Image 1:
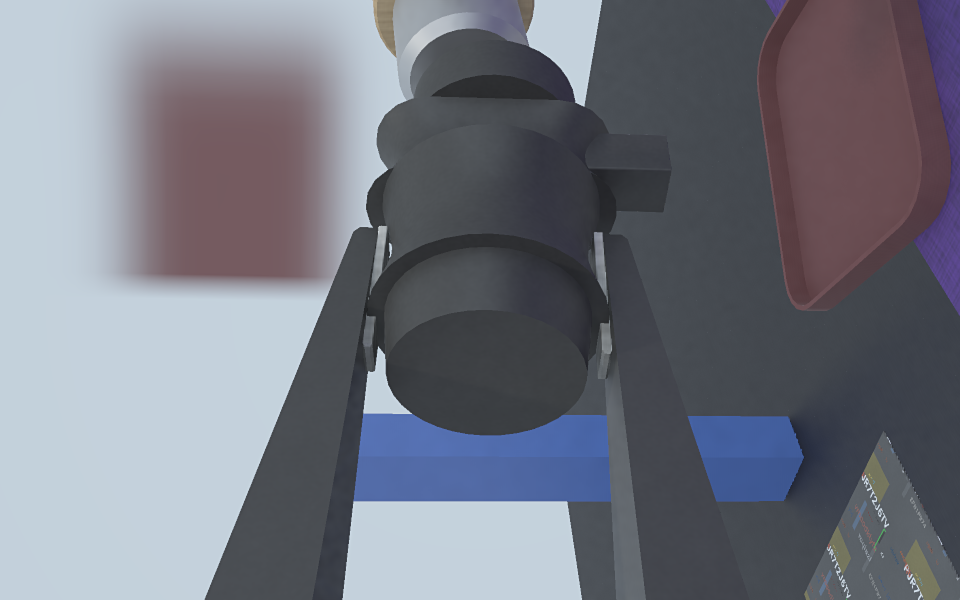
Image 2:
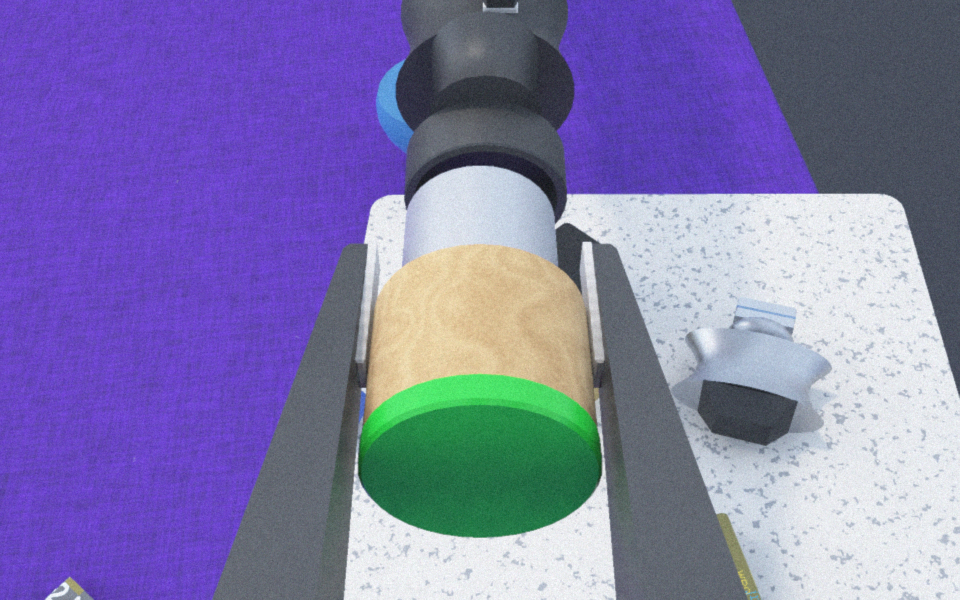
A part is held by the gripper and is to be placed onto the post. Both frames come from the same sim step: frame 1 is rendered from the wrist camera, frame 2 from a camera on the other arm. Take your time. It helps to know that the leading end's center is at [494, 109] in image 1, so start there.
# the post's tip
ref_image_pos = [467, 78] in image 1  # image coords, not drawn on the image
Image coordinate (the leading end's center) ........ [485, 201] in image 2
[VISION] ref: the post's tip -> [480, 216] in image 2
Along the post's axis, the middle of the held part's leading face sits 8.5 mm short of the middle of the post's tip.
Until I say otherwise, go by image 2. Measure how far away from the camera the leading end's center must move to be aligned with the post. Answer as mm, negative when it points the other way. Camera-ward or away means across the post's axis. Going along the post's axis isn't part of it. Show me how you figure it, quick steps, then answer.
Image 2: leading end at [485, 201], post at [480, 216]
Image 1: leading end at [494, 109], post at [467, 78]
Let g be the gap along the axis, d the offset away from image 2's camera, and s the offset to the right in image 2
s ≈ 1.0 mm
In image 2 it looks 2.6 mm out along the axis: 0.66 g - 0.75 d = 2.6
In image 1 it looks 3.8 mm across the axis (right is positive): 0.99 d - 0.16 s = 3.8
Solving: g = 8.5 mm, d = 4.0 mm
So: -4.0
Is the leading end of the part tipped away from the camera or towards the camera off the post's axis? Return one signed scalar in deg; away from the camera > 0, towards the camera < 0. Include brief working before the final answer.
Leading end at [485, 201]
50 mm back along its center line: [484, 19]
If it were straight, that would be at [484, 48]
The difference has a component of 29.5 px towards the camera
At about 4.2 px/mm, that's 29.5 / 4.2 = 7.0 mm
Its back end leans asin(7.0 / 50) = 8° that way, so its leading end points away from the camera
So: 8
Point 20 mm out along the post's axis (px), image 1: [479, 147]
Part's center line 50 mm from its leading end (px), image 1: [487, 317]
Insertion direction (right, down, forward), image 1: [-0.11, -0.73, 0.67]
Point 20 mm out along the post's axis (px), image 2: [480, 144]
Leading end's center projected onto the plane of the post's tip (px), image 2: [485, 233]
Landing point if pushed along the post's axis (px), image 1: [488, 82]
